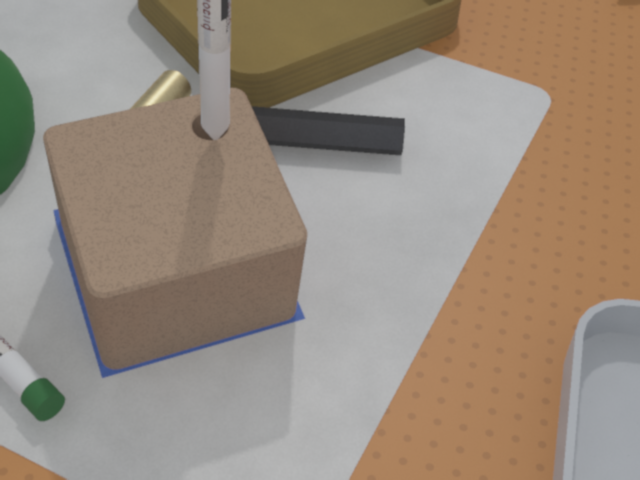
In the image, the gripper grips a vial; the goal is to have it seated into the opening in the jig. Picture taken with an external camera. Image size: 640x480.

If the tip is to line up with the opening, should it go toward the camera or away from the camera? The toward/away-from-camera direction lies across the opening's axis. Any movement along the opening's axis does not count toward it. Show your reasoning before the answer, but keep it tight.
Tip at (215, 137), opening at (210, 125)
Gap along the axis ≈ 1.1 mm
Pushed straight in, it lands at (215, 139)
Its miss has a component of 14.4 px toward the camera
Scale that way ≈ 2.43 px/mm
Offset = 14.4 / 2.43 = 5.9 mm
So: Away
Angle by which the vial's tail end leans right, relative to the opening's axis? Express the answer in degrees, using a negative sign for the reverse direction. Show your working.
Tip at (215, 137)
50 mm back along its center line: (214, 28)
If it were straight, that would be at (216, 18)
The difference has a component of 2.4 px left
At about 3.73 px/mm, that's 2.4 / 3.73 = 0.6 mm
Its tail end leans asin(0.6 / 50) = 1° that way, so its tip points right
So: -1
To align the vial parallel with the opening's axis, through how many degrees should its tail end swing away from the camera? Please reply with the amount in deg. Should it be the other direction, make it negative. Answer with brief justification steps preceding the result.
If it were straight, the vial would be seen about 40° from end-on
It's seen about 36° from end-on
Its tail end leans 40 - 36 = 4° toward the camera, so its tip points away from the camera
So: 4
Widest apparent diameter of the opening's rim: 37 px
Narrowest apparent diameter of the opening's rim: 28 px
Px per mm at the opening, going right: 3.2
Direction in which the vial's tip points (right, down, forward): [-0.09, 0.50, 0.86]
